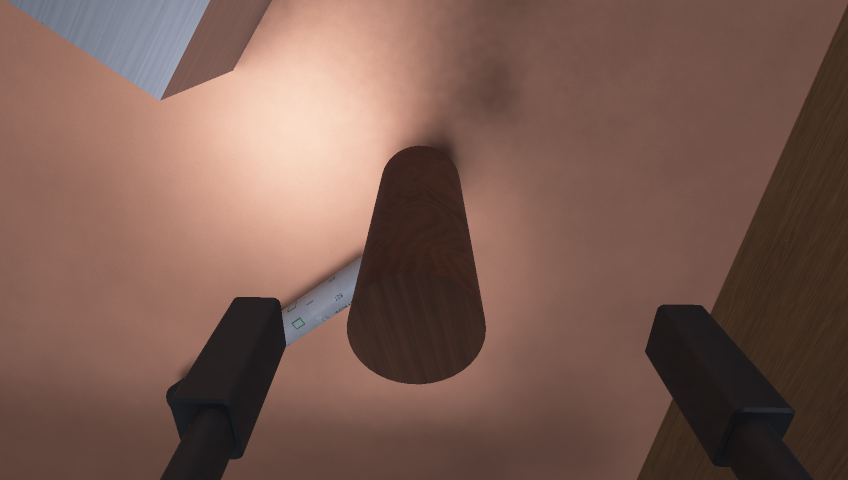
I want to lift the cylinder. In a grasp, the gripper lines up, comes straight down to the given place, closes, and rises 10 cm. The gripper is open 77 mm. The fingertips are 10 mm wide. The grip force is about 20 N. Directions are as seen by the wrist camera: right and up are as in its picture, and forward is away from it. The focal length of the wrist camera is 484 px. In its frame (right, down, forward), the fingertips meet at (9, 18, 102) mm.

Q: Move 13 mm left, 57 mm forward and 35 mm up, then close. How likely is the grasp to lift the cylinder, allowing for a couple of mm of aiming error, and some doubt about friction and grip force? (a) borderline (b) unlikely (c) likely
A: a

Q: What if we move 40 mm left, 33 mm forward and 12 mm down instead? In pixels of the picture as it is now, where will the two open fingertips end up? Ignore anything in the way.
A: (176, 345) and (452, 349)

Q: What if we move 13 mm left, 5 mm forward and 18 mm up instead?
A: (232, 236) and (582, 243)

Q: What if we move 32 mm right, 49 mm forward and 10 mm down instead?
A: (433, 327) and (679, 331)

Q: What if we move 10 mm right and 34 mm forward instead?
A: (353, 302) and (628, 306)
